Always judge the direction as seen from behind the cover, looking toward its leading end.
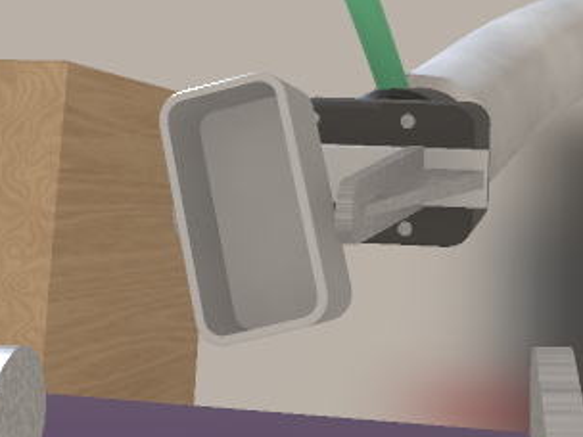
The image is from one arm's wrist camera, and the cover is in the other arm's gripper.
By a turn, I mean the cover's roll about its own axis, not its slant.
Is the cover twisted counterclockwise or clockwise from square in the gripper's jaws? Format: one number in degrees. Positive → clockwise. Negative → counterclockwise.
16
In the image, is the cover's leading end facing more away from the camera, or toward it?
Toward
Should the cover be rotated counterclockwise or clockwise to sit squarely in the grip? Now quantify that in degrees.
Counterclockwise, 16°
